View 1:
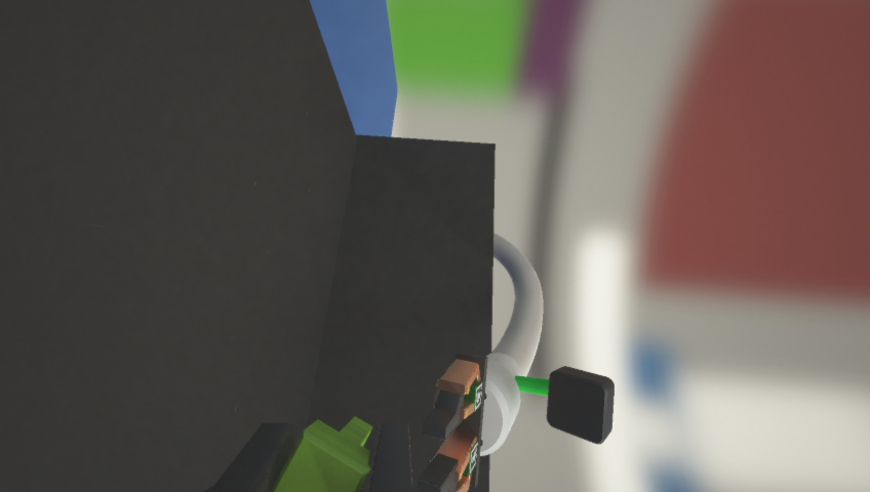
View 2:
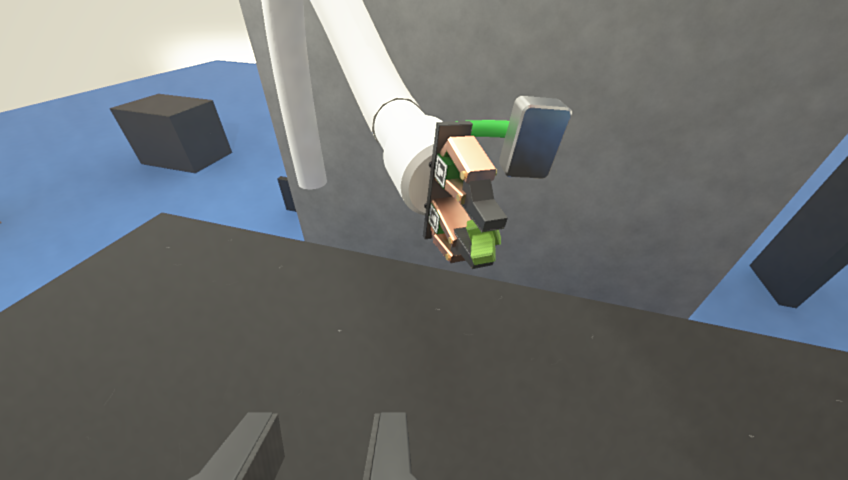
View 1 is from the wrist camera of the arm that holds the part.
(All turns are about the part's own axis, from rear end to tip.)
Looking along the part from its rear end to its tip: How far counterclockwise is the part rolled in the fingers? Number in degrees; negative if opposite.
-27
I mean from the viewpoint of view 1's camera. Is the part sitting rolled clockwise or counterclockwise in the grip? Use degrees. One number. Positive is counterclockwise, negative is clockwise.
-27
